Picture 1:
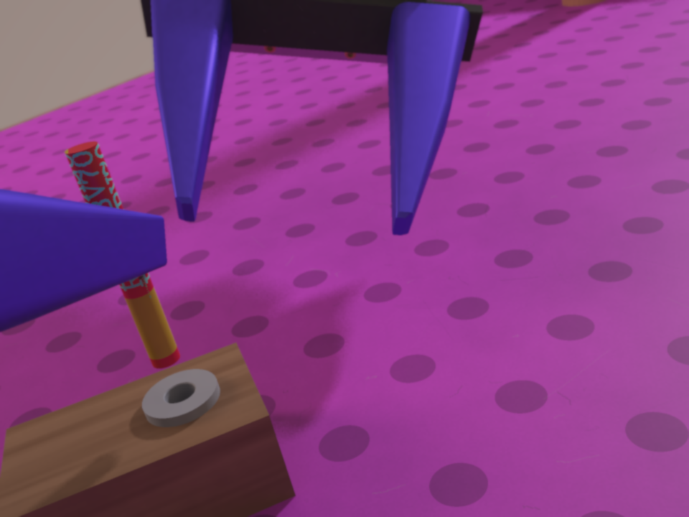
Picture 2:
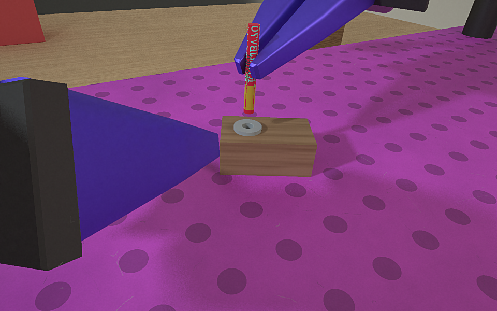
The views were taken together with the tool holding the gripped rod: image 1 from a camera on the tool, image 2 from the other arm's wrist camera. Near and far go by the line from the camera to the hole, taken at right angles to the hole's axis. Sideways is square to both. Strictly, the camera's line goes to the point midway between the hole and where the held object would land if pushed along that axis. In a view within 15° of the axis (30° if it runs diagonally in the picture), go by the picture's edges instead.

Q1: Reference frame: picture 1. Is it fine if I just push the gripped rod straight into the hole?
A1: Yes. It's lined up and straight, so push it straight in.
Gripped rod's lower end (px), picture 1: (166, 359)
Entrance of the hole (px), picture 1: (179, 392)
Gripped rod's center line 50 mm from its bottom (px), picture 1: (88, 166)
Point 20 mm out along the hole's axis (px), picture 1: (153, 325)
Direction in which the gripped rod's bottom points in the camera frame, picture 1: [0.21, 0.87, 0.44]
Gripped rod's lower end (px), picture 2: (248, 111)
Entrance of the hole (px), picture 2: (247, 125)
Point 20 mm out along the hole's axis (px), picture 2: (249, 98)
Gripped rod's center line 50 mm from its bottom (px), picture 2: (253, 32)
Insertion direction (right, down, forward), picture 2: [-0.05, 0.83, 0.56]
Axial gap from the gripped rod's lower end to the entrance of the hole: 10 mm
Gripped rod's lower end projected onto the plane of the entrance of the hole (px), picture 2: (247, 125)
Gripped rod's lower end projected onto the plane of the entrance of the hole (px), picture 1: (179, 393)
